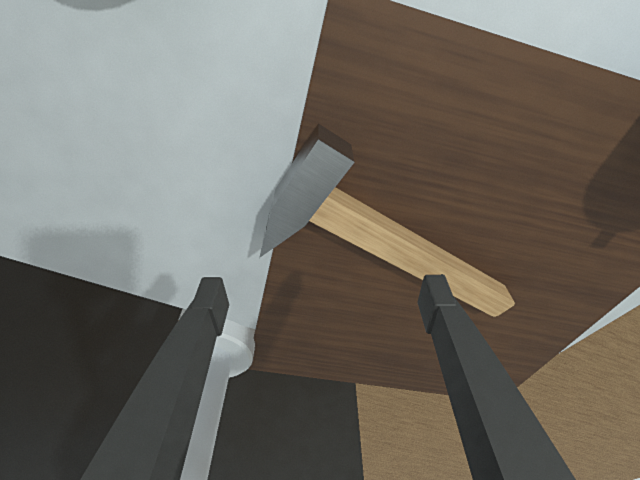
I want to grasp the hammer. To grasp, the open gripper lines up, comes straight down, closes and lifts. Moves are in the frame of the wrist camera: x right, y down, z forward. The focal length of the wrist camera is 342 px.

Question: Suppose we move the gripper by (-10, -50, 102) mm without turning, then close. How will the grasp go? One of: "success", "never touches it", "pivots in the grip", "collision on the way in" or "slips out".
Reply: success
